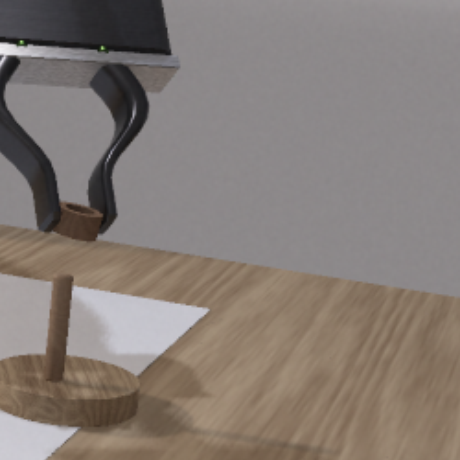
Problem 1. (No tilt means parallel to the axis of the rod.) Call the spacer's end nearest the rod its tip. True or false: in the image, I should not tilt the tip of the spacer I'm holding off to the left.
True
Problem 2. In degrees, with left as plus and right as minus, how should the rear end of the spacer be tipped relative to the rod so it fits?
+9.5°
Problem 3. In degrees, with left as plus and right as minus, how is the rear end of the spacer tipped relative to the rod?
-9.5°
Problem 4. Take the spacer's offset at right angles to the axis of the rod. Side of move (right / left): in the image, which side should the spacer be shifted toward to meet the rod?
Left
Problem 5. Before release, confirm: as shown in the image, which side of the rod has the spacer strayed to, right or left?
Right
